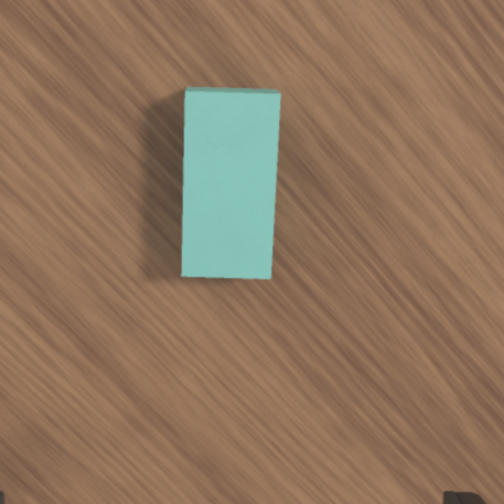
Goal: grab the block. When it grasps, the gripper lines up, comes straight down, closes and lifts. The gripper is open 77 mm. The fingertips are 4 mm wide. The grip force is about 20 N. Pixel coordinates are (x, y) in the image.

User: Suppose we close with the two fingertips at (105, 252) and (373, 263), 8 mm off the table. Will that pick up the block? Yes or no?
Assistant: Yes
